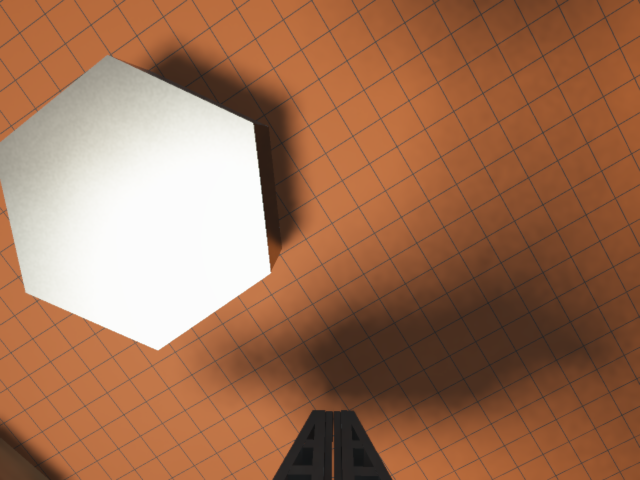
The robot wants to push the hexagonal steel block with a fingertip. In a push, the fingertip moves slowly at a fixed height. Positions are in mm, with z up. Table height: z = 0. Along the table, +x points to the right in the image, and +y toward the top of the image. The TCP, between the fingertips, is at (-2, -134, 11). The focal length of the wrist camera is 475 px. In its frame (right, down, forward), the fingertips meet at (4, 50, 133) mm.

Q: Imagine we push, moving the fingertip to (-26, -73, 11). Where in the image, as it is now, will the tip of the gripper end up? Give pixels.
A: (239, 201)

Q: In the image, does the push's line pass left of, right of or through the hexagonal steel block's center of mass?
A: Right of it

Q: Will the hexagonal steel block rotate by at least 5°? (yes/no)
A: yes

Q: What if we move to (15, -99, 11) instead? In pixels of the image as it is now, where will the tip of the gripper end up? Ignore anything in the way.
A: (397, 300)
